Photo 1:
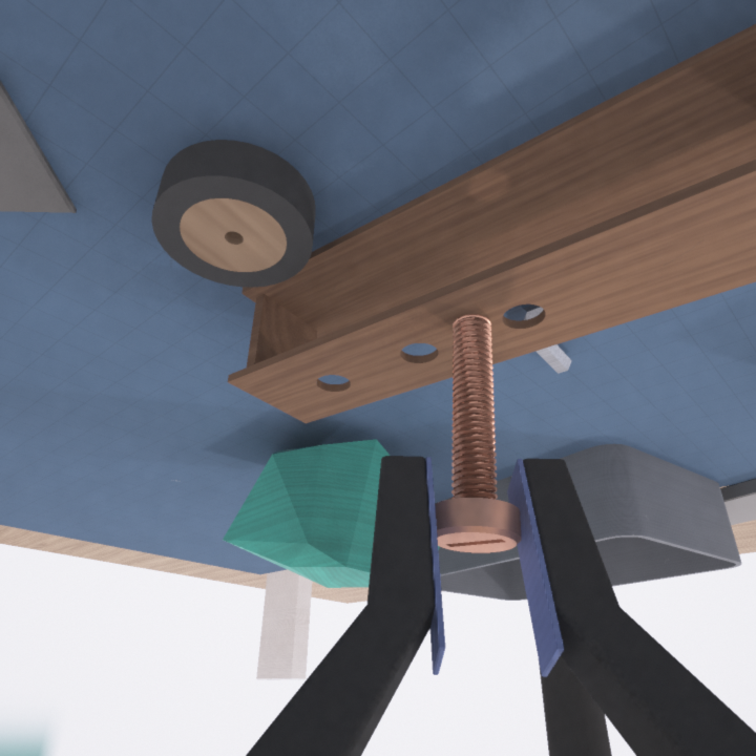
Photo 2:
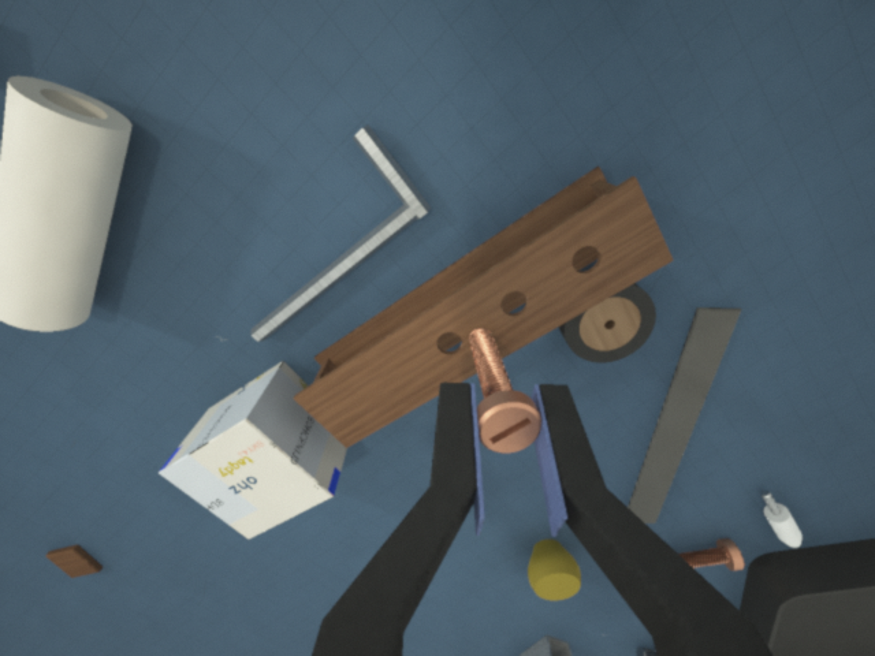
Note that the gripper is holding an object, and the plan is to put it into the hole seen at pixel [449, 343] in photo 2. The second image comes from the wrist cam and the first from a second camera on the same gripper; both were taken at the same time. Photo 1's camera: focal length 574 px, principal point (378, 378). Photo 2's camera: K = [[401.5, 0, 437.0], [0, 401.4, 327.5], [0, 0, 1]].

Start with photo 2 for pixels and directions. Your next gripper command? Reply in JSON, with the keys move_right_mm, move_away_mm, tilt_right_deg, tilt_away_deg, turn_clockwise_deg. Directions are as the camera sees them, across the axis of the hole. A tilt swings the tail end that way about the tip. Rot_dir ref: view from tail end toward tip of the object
{"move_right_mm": -10.4, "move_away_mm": 0.8, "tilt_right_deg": -3, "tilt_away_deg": -1, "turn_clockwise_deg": 0}

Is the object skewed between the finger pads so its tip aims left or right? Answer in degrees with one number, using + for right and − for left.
-3.2
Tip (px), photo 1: (471, 324)
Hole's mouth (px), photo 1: (523, 316)
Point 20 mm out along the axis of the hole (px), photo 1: (535, 405)
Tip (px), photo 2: (480, 338)
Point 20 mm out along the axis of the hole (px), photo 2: (451, 377)
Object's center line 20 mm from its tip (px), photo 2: (491, 371)
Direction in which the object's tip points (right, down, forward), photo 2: [-0.06, -0.46, 0.89]
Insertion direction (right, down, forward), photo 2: [0.00, -0.46, 0.89]
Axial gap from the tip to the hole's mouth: 0.4 mm
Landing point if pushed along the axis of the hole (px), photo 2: (480, 337)
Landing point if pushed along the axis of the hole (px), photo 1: (471, 322)
